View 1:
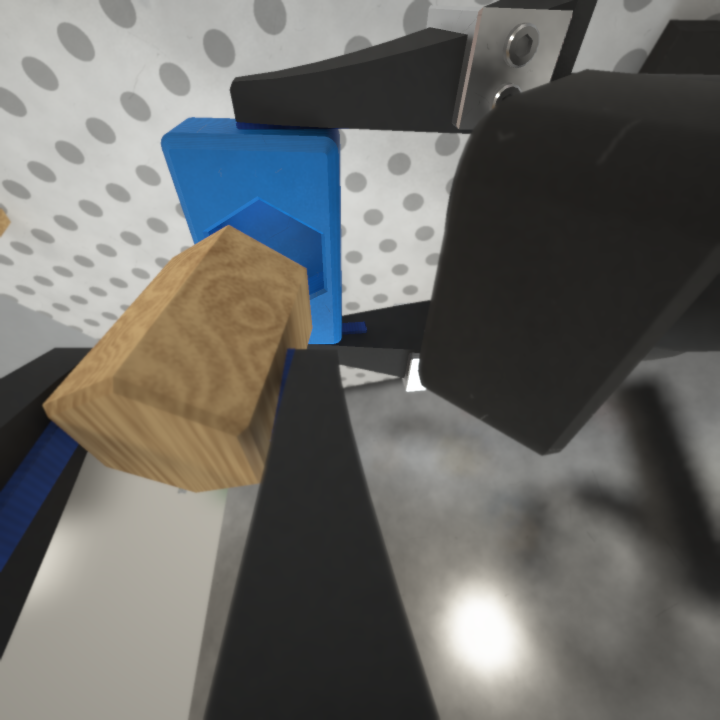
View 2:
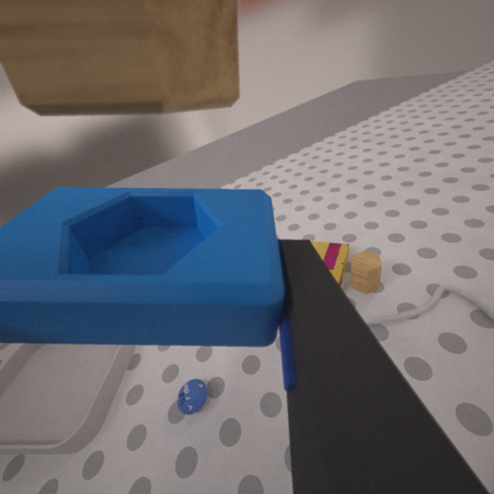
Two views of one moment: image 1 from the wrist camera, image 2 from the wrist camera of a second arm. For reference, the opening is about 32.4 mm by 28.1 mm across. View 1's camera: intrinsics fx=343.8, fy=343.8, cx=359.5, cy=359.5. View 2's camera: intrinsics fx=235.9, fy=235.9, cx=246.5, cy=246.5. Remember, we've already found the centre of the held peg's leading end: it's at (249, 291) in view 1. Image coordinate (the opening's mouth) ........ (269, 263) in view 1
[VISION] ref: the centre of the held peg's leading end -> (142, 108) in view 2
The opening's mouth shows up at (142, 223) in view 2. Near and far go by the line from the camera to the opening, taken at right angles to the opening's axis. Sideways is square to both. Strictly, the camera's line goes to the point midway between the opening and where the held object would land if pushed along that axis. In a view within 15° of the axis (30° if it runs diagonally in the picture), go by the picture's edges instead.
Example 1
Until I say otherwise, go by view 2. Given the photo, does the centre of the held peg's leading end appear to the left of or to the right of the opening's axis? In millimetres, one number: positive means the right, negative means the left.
5
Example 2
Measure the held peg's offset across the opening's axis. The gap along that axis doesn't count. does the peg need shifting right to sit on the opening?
no
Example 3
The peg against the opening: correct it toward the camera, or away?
away
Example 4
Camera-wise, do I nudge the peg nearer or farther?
farther
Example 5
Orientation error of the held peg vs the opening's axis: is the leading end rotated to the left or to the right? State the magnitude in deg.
1.6° left
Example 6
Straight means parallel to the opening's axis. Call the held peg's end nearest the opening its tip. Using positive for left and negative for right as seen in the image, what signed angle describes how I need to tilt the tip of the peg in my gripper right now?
-1.6°
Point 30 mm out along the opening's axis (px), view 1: (245, 340)
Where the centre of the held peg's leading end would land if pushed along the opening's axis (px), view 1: (266, 242)
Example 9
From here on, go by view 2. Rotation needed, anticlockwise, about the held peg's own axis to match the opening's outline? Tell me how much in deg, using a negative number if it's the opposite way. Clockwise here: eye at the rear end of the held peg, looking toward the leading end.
0.0
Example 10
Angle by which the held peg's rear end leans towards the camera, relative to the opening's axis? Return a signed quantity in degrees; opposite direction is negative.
-6.6
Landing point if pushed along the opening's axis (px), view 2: (170, 224)
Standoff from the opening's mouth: 22 mm
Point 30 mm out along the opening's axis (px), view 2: (78, 35)
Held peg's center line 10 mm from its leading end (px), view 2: (122, 20)
